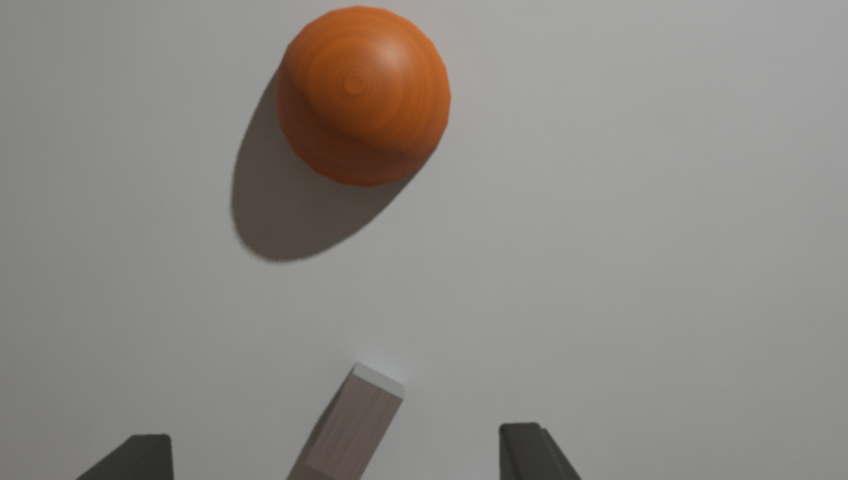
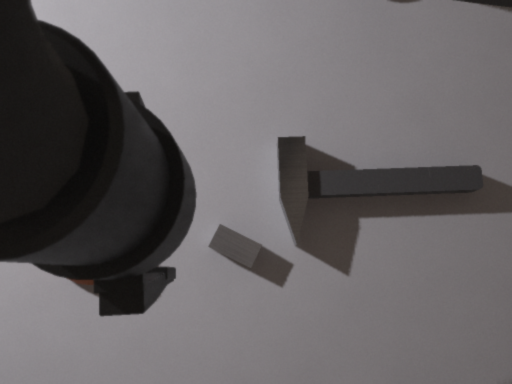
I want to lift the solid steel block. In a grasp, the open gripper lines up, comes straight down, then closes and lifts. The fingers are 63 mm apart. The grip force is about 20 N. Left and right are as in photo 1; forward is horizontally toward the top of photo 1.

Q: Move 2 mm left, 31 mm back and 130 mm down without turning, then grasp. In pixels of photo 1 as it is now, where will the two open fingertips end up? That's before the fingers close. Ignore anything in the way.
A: (305, 386) and (450, 382)

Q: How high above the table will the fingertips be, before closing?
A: 6 mm

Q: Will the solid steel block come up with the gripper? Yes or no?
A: Yes

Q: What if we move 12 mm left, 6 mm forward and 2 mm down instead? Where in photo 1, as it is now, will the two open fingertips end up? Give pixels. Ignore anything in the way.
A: (117, 443) and (437, 433)
